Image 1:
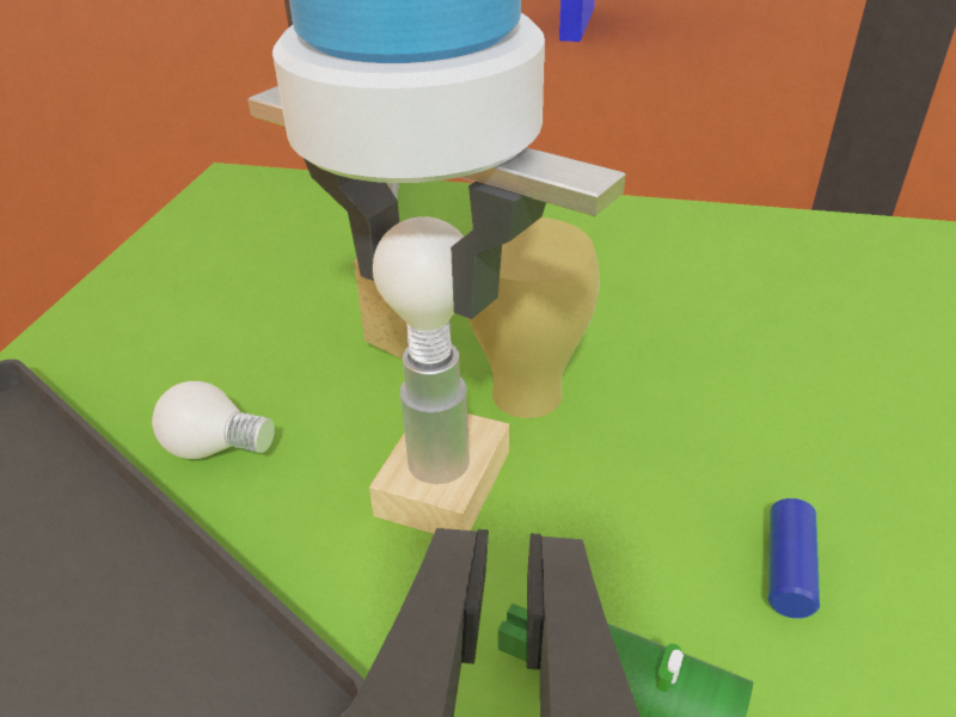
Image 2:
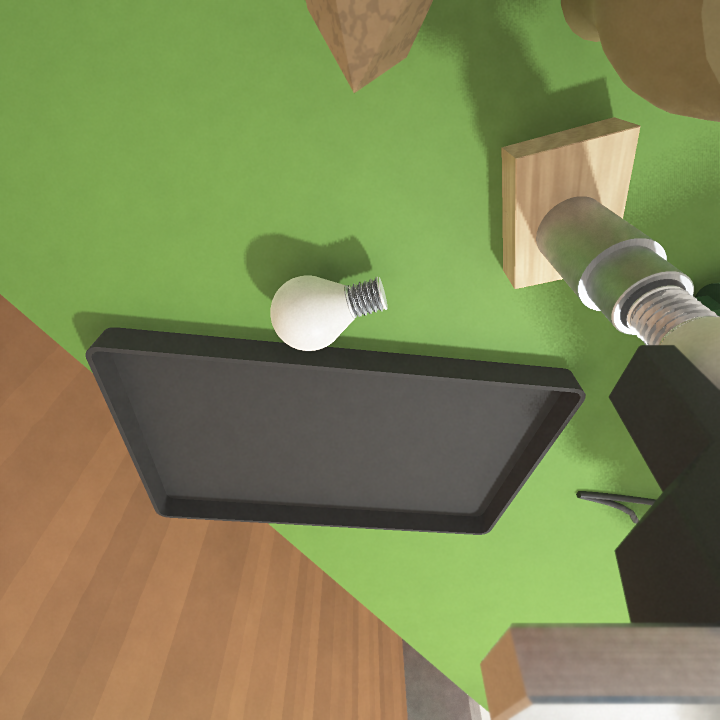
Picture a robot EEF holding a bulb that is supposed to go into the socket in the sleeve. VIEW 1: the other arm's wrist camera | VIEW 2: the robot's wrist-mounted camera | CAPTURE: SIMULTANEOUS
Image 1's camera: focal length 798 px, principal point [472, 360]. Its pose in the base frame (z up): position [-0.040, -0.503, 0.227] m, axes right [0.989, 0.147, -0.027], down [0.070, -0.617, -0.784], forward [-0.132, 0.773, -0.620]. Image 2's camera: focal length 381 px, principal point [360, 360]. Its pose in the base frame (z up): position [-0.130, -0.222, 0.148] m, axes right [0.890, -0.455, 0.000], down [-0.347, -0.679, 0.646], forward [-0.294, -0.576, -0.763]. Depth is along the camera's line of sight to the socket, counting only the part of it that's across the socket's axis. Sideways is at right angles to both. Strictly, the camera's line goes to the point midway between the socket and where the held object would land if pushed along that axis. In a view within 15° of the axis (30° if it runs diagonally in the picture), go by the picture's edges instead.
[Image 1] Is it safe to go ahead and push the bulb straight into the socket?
Yes. It's lined up and straight, so push it straight in.
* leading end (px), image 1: [430, 351]
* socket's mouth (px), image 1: [430, 355]
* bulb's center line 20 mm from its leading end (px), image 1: [426, 301]
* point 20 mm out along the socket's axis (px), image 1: [426, 304]
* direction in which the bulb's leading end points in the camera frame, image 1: [0.03, 0.78, 0.62]
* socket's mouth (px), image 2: [652, 305]
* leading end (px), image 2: [655, 308]
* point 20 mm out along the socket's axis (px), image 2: [707, 356]
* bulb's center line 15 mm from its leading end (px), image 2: [696, 345]
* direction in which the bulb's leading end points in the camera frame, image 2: [0.00, -0.65, 0.76]
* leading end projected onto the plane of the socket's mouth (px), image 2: [652, 305]
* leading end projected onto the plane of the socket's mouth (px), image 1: [430, 355]
